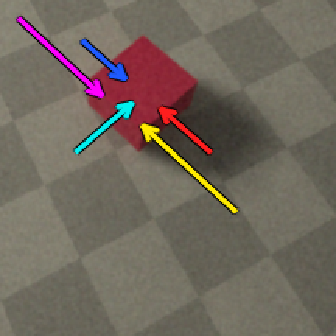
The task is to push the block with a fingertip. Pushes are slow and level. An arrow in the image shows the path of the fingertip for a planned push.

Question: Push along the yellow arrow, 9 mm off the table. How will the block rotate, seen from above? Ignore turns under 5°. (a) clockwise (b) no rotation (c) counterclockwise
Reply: a
